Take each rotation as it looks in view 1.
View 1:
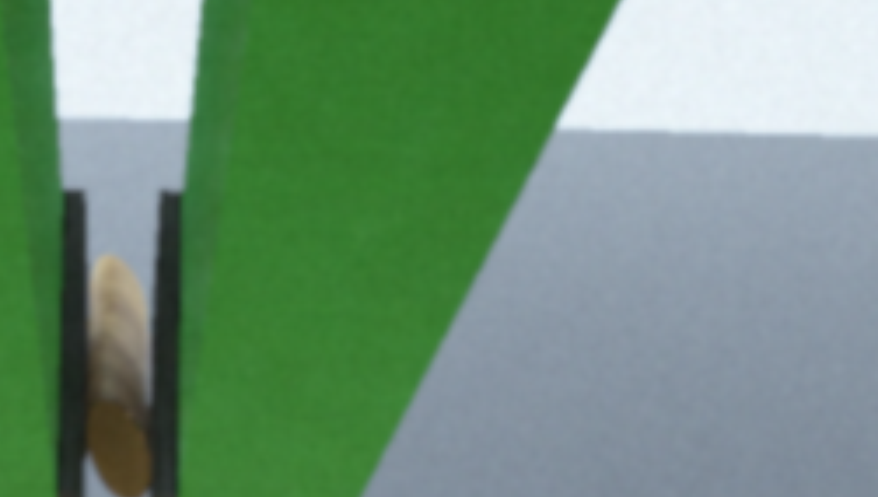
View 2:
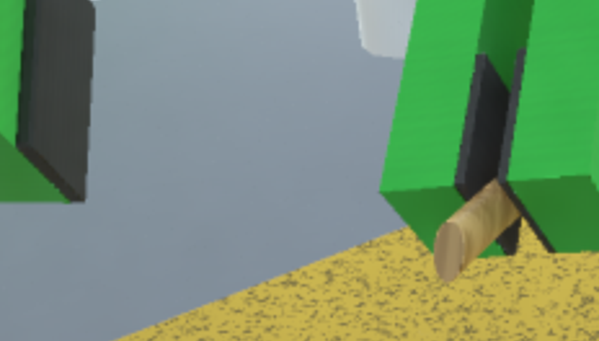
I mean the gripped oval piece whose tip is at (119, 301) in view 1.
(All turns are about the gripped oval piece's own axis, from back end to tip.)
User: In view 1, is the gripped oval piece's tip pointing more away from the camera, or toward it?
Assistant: Away

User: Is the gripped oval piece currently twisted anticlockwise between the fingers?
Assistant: Yes
